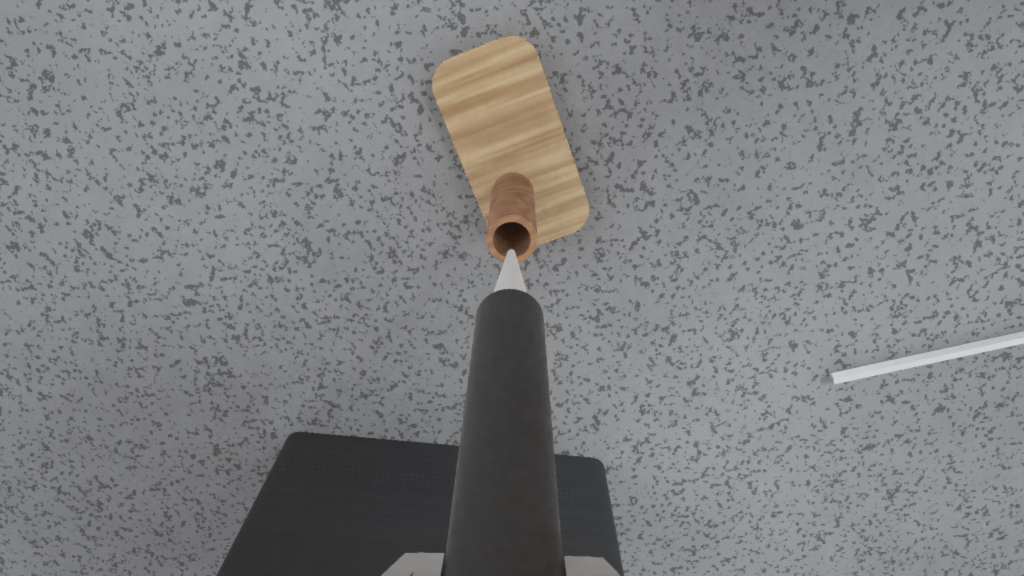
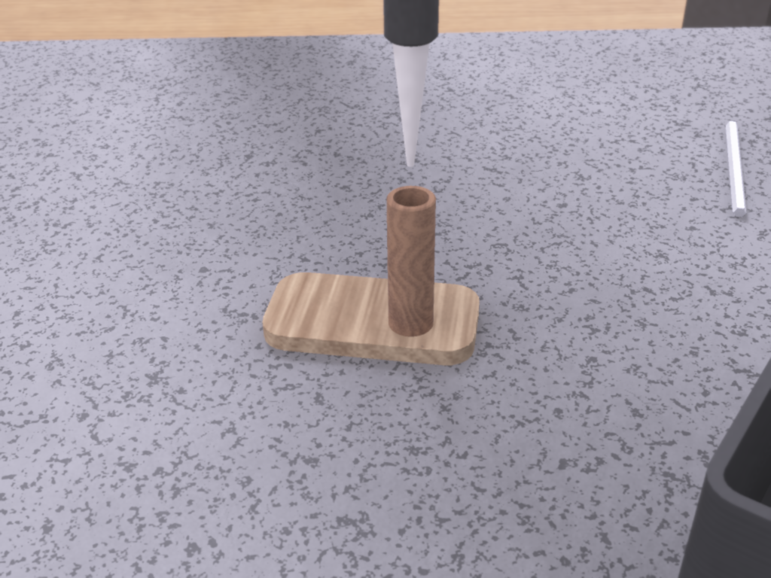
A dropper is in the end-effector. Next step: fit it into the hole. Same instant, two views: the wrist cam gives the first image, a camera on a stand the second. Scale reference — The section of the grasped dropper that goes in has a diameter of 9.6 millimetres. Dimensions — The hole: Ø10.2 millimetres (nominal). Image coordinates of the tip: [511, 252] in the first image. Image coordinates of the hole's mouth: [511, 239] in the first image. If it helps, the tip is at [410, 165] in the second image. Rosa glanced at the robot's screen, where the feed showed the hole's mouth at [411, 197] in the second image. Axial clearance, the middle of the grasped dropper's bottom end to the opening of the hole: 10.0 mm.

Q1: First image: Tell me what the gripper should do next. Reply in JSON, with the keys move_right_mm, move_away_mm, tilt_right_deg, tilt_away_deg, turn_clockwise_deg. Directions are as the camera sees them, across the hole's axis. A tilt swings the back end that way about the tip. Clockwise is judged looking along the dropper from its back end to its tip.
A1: {"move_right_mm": 0.0, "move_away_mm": 0.2, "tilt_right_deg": 0, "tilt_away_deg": 0, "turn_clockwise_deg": 0}
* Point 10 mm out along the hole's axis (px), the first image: [511, 253]
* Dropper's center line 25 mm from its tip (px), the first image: [510, 294]
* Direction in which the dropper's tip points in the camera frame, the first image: [0.01, -0.41, 0.91]
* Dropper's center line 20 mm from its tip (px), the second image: [410, 96]
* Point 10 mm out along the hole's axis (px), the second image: [411, 165]
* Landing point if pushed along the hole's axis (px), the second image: [410, 197]
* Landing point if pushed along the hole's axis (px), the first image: [511, 239]
